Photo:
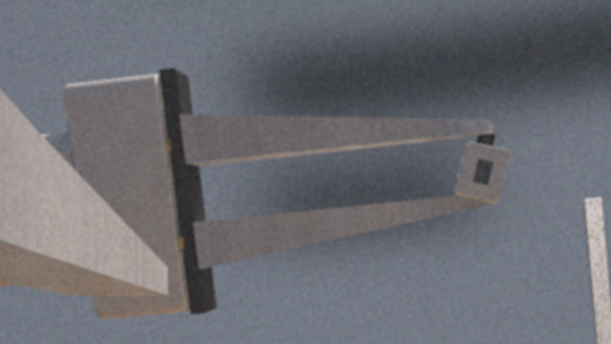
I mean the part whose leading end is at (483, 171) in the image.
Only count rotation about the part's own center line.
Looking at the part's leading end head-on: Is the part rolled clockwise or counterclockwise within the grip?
Clockwise
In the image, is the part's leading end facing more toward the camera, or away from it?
Toward
